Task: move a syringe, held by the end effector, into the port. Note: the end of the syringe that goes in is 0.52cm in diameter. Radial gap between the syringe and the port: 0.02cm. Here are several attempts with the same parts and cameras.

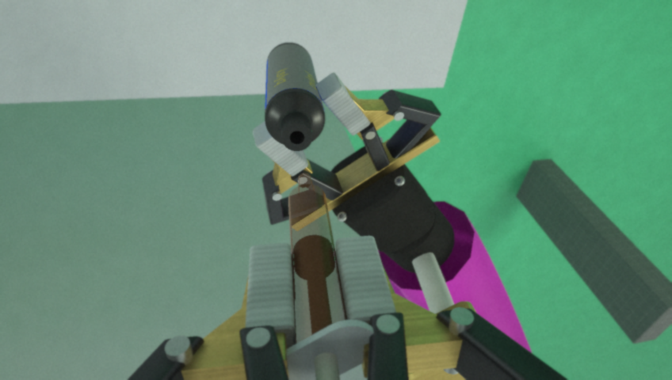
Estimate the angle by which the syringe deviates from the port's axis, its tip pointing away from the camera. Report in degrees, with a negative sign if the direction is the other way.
0

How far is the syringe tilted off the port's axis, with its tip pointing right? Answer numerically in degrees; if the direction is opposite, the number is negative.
0

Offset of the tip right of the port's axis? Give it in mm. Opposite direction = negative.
1

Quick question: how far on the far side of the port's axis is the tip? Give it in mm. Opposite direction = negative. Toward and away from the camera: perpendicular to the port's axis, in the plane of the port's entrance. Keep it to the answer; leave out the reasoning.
3
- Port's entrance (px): [297, 137]

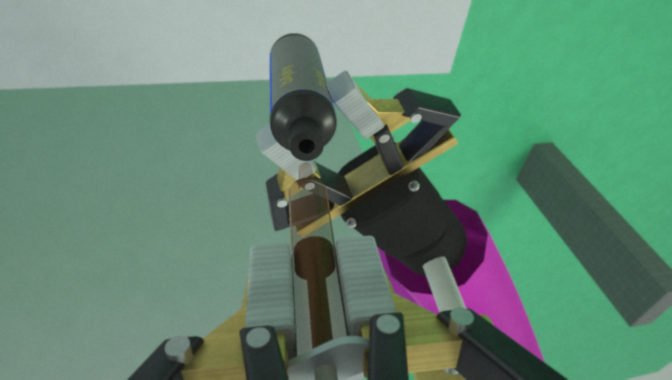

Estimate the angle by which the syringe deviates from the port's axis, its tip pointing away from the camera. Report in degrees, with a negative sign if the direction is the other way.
-4

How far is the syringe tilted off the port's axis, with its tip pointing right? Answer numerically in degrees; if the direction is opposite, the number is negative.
1

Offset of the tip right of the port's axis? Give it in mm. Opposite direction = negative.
-1

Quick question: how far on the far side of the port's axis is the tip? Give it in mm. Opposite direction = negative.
3
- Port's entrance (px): [306, 146]

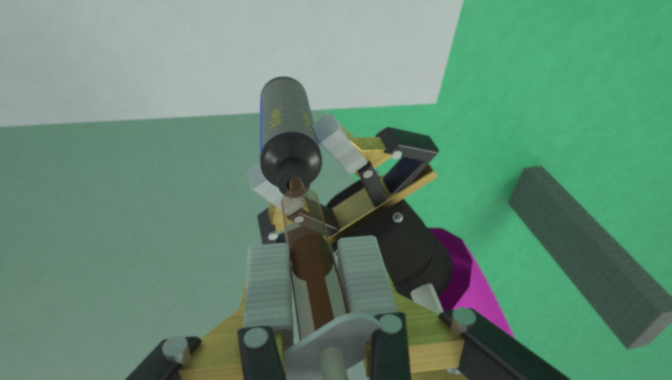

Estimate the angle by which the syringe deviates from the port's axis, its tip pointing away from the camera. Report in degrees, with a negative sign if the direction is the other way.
1

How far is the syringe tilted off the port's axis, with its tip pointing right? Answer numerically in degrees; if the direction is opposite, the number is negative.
-2

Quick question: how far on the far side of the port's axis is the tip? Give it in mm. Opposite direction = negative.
-8
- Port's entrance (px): [294, 184]

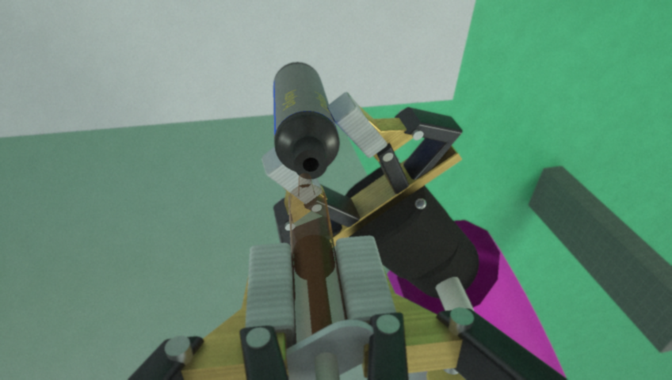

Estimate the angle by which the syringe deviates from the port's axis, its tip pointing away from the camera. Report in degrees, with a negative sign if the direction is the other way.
-2

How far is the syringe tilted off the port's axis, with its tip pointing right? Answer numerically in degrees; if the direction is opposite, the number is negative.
1

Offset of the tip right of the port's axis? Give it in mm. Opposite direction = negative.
-3

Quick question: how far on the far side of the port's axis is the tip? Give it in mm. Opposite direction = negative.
2
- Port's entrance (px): [310, 164]

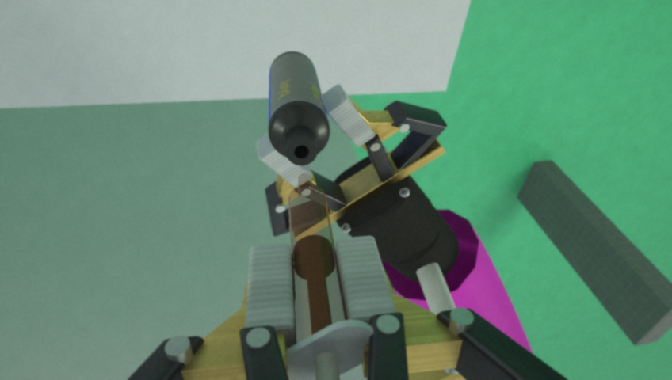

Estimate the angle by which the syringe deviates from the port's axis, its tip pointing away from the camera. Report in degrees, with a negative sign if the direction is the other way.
0

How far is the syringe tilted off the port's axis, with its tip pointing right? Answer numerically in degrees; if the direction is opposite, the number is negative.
0

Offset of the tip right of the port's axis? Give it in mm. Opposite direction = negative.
0

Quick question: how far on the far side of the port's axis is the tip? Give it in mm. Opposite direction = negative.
0
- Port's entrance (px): [301, 152]

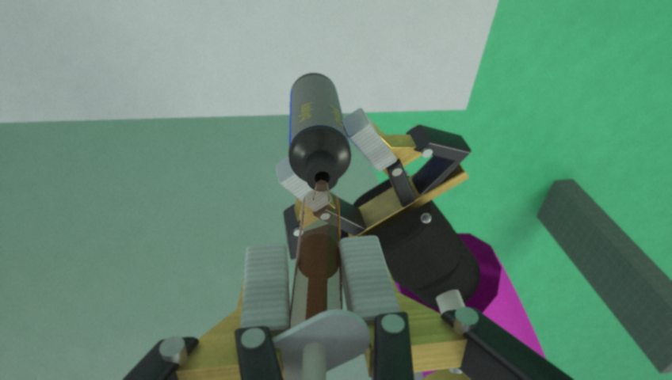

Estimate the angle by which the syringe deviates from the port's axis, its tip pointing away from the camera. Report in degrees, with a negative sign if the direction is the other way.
3

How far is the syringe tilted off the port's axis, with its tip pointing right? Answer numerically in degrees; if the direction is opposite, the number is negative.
4

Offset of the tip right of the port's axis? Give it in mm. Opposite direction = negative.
0

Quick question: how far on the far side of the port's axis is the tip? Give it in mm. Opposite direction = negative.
-2
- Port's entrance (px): [322, 177]

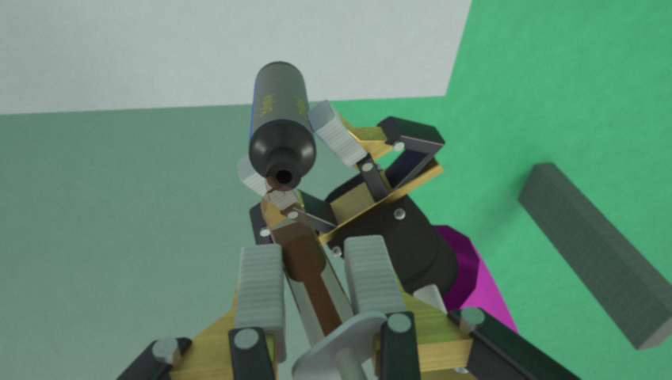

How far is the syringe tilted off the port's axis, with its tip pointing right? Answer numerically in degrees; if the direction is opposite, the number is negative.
-13

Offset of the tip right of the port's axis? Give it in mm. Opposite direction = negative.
-4

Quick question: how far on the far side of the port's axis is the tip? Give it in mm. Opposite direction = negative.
1
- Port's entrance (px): [283, 177]
